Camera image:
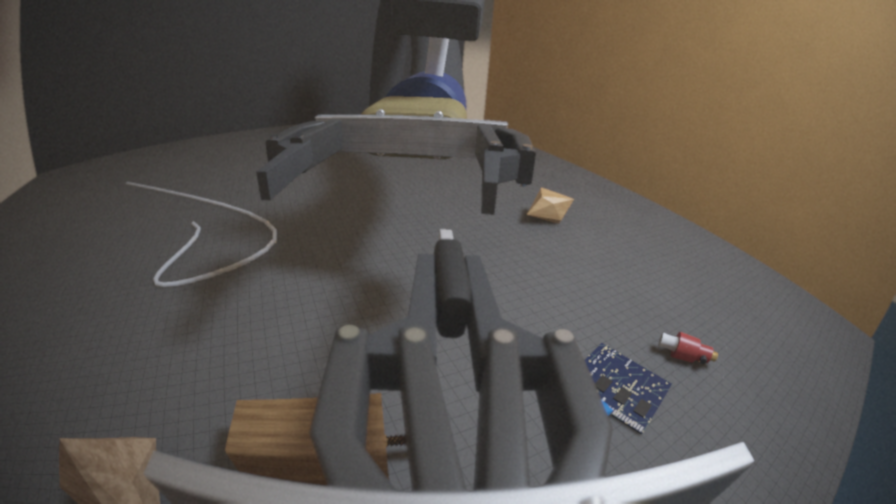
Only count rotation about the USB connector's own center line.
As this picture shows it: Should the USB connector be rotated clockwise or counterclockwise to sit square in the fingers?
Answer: counterclockwise
